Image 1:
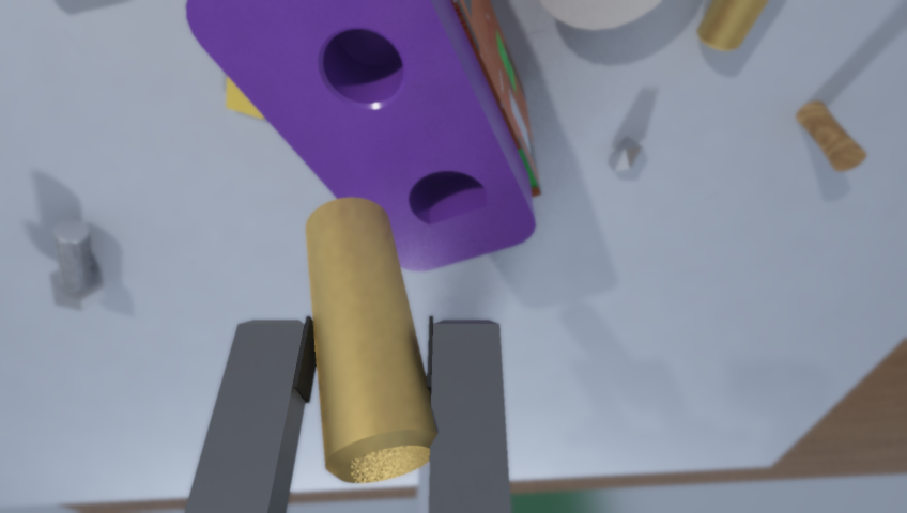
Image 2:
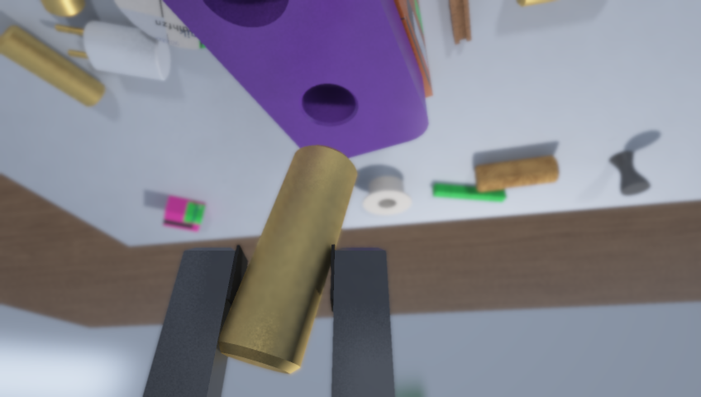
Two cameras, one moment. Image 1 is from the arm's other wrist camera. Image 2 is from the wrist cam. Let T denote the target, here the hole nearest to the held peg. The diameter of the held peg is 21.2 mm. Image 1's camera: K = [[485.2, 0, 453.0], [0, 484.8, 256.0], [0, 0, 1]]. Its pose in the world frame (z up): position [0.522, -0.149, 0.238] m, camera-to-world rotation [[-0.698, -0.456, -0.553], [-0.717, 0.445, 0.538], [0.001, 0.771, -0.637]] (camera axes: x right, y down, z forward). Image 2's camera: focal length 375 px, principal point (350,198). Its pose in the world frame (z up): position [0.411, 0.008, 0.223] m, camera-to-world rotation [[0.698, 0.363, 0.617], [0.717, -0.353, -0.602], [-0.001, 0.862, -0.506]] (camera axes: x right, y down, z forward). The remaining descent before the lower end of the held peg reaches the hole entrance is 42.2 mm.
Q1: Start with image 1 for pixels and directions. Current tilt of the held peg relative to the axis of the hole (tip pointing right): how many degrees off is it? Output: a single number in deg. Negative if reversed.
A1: -14
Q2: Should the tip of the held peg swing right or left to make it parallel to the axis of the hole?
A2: right
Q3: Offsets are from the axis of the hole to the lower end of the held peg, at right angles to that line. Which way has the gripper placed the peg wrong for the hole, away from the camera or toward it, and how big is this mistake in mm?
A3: Away from the camera, 17.8 mm.
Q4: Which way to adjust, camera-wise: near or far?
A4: Near.
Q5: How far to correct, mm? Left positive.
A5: 4.0 mm
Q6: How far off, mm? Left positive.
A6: -4.0 mm
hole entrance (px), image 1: (363,70)
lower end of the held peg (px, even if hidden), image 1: (347,222)
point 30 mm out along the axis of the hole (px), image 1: (348,135)
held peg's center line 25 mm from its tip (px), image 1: (360,301)
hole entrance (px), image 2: (328,106)
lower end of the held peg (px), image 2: (326,162)
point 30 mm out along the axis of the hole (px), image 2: (326,164)
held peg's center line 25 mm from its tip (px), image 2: (302,230)
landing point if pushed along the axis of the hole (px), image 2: (330,72)
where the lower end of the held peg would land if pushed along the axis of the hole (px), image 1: (366,124)
